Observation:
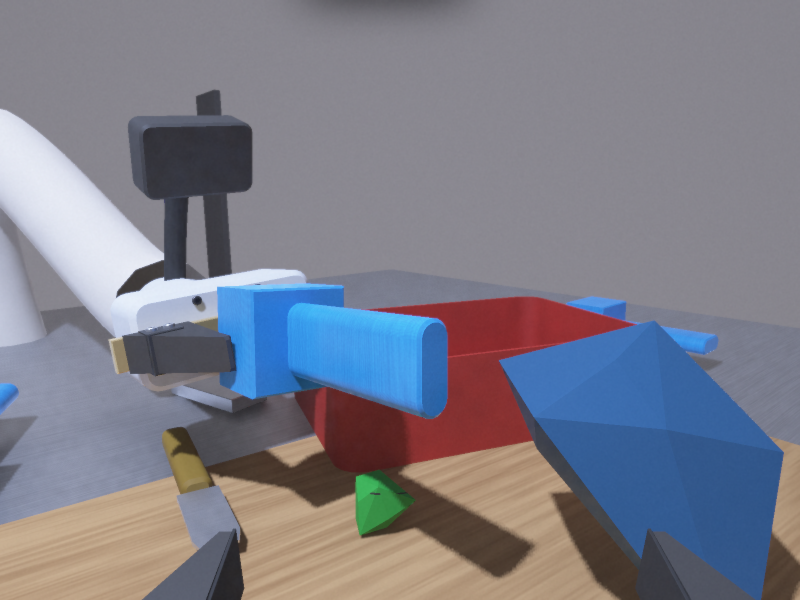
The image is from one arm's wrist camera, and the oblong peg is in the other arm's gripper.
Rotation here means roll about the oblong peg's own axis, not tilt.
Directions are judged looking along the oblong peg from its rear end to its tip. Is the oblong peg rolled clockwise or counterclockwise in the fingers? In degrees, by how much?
counterclockwise, 8.7°

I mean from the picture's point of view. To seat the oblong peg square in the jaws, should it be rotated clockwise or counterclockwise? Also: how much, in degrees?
counterclockwise, 8.7°

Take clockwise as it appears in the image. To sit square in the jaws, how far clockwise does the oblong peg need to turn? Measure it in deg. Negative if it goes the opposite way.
-8.7
